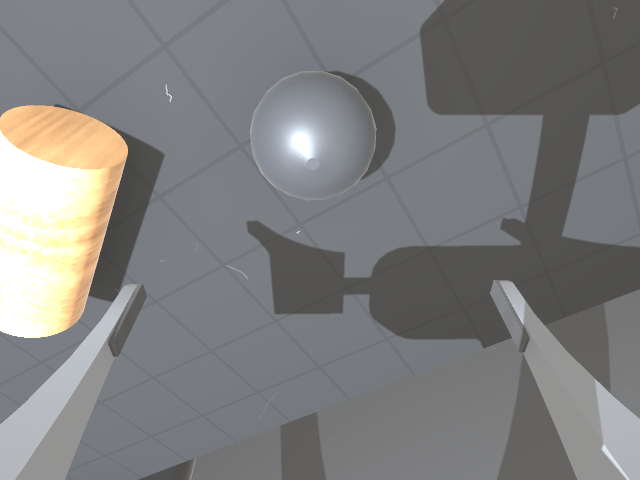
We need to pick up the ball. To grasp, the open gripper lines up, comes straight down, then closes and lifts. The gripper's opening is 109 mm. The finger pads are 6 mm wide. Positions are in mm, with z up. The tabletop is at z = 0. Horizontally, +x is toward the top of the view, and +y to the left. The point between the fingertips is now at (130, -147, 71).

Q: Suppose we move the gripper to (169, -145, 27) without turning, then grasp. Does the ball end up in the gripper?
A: Yes

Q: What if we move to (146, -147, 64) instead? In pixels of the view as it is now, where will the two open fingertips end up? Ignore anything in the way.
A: (141, 233) and (494, 230)

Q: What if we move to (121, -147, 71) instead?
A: (151, 311) and (485, 307)

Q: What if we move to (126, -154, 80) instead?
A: (161, 317) and (518, 313)

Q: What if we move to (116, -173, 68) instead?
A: (233, 316) and (553, 312)
